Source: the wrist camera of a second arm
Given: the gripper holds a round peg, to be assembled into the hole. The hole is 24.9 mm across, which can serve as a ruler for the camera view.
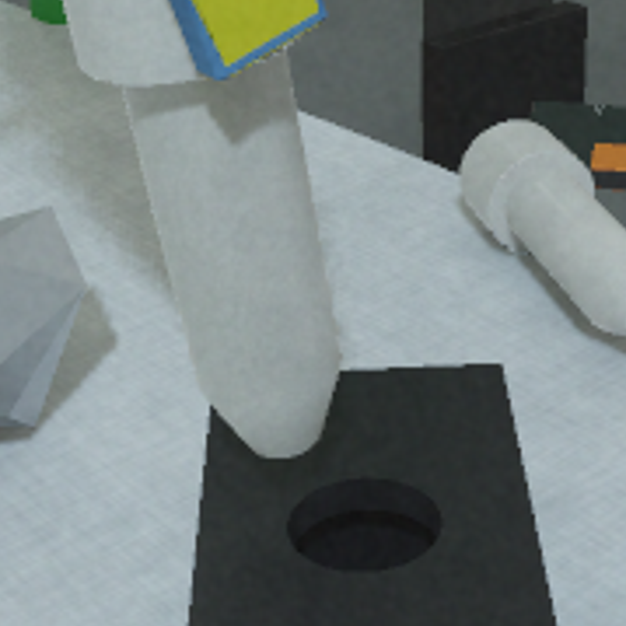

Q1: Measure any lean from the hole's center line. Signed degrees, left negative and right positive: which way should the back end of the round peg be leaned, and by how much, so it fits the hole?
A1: +6°

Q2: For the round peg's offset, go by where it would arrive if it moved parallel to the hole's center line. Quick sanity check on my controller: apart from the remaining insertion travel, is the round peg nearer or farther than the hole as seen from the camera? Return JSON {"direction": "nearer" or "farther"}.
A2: {"direction": "farther"}

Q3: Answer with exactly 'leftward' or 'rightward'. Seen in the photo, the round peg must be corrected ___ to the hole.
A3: rightward

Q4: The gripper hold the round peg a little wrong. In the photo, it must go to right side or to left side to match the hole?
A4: Right side

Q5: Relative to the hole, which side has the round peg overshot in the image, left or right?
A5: Left

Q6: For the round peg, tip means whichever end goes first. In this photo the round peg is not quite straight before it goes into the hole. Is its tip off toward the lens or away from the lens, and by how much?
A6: Away from the lens, 5°

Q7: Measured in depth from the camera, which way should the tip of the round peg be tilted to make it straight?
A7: Toward the camera
